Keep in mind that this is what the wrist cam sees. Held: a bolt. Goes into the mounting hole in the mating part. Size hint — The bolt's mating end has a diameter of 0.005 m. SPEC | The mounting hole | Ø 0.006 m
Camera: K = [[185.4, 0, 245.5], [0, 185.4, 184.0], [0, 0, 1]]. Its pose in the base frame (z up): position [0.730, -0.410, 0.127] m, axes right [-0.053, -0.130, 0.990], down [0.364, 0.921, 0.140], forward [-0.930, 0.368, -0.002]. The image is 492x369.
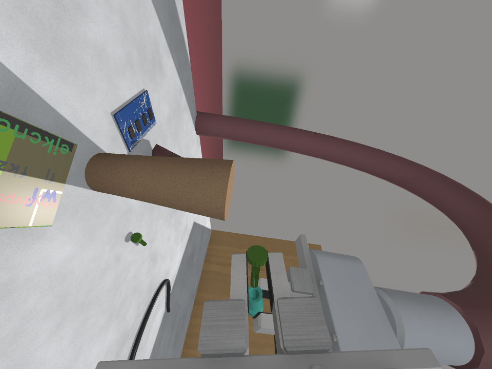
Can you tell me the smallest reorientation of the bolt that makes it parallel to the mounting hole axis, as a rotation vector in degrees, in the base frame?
[2, -1, 13]

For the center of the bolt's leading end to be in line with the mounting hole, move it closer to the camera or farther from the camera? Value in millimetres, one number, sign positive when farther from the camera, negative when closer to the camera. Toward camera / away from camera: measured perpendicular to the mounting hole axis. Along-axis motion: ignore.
-2.9

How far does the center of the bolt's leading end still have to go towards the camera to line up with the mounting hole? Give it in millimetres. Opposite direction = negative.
2.9

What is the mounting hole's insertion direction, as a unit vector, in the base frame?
[-0.36, 0.93, 0.12]

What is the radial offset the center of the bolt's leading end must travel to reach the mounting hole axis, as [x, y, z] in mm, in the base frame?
[2.7, 1.0, 0.5]

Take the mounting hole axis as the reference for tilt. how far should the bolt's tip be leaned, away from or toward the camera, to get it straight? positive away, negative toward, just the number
+13°

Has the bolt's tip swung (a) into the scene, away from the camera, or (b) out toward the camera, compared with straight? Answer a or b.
b

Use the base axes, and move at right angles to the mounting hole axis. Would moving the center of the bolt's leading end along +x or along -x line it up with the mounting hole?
+x

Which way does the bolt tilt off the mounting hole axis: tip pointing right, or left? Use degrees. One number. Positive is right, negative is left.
-2

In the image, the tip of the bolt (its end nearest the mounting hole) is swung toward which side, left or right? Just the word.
left
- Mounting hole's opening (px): [254, 293]
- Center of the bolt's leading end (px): [254, 284]
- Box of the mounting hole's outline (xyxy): [249, 288, 259, 298]
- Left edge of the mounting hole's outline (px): [249, 293]
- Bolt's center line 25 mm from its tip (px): [256, 258]
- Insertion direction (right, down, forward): [0.02, 0.74, 0.67]
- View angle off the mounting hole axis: 17°
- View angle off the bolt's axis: 32°
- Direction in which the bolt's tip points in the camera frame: [-0.04, 0.87, 0.50]
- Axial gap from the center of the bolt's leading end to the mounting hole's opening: 7.3 mm
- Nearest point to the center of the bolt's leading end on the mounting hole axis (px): [254, 289]
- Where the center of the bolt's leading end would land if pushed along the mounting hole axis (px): [254, 288]
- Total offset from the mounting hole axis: 2.9 mm
